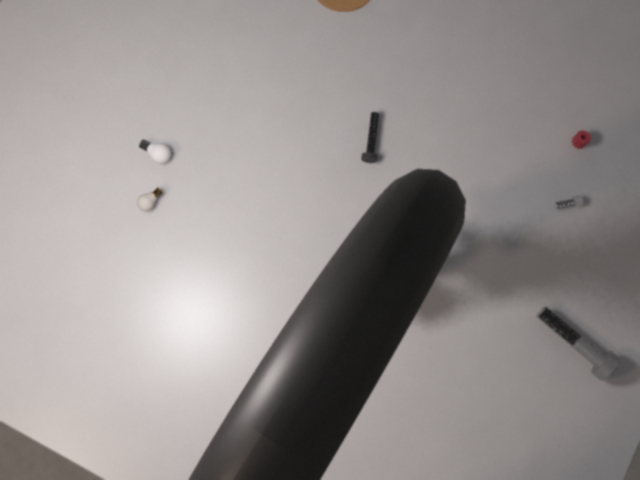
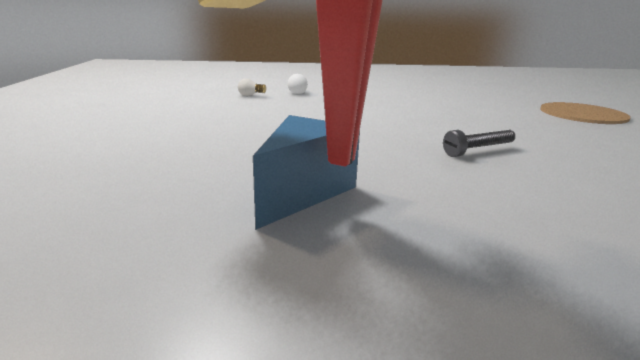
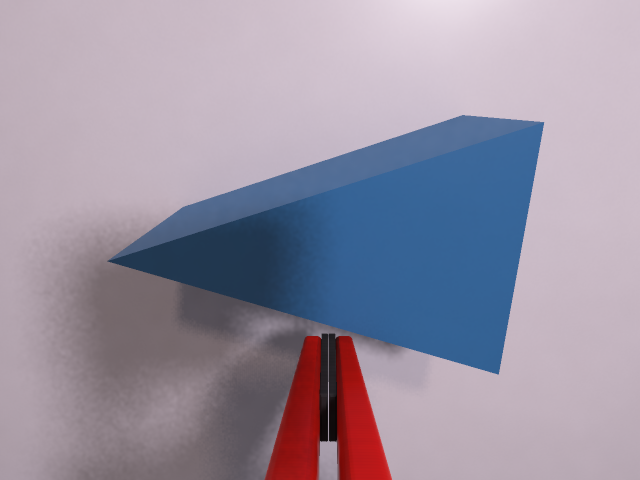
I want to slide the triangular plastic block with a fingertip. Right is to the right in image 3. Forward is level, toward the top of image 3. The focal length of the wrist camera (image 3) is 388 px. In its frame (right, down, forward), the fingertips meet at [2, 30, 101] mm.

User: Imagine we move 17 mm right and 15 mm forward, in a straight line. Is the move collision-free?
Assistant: No

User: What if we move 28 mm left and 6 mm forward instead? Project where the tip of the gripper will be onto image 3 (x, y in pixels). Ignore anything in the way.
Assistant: [220, 332]
